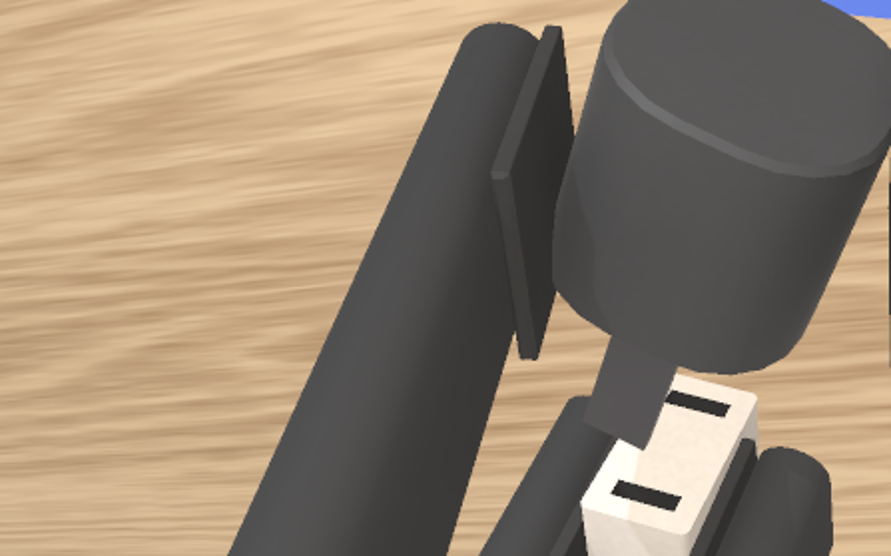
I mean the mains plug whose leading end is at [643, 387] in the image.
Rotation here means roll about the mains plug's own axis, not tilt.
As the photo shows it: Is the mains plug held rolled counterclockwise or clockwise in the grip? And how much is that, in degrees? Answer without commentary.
Clockwise, 17 deg
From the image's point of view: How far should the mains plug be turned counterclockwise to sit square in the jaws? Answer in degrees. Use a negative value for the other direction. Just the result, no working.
17
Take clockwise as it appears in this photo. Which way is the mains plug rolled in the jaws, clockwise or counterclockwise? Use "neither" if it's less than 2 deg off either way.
Clockwise
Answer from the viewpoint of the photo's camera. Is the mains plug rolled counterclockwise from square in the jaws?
No
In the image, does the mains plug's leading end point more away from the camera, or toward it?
Away
